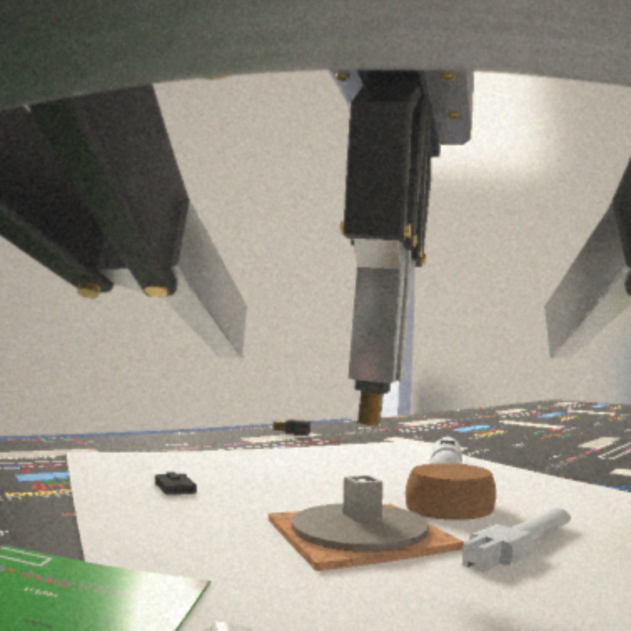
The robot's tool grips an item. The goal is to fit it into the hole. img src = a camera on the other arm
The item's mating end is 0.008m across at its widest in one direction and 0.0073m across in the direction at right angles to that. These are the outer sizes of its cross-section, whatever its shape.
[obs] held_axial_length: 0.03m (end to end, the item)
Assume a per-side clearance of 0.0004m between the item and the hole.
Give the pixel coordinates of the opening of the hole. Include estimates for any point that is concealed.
[363, 478]

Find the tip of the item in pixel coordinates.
[368, 424]

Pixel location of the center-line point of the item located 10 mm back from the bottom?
[371, 396]

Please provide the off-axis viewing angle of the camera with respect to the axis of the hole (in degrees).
77 degrees

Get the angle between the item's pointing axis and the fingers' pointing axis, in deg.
1 degree

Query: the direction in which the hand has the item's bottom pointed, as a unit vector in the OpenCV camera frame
[-0.11, 0.99, -0.02]

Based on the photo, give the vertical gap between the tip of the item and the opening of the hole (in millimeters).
22 mm

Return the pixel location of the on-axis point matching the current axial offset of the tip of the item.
[365, 421]

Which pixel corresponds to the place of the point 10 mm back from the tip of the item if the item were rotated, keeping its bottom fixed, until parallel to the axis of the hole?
[369, 396]

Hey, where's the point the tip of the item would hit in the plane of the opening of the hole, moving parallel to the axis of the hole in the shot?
[366, 483]

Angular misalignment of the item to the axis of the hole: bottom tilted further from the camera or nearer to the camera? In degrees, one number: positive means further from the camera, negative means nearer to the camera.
0

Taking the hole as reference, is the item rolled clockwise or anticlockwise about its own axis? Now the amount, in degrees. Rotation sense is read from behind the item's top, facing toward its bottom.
Hard to tell from this view: somewhere between 52 degrees clockwise and 16 degrees clockwise. I'd look again from closer, or from another side.

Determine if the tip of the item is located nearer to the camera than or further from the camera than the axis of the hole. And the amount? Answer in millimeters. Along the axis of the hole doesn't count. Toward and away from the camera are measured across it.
Can't tell exactly from this view: probably between 16 mm nearer and 4 mm nearer. A closer look or another angle would help.
